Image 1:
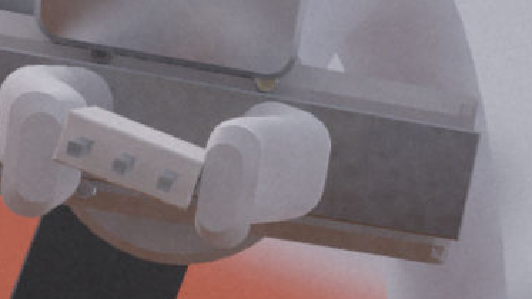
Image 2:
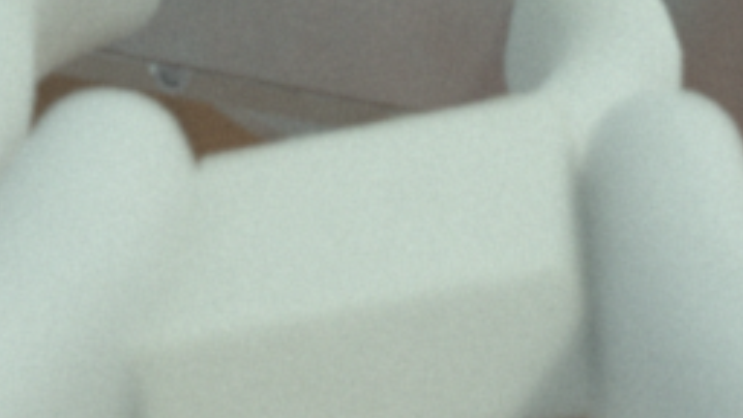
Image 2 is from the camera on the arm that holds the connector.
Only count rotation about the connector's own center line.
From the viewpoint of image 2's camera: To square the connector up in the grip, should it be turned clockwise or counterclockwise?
Clockwise
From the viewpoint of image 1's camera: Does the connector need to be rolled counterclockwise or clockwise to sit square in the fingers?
Counterclockwise
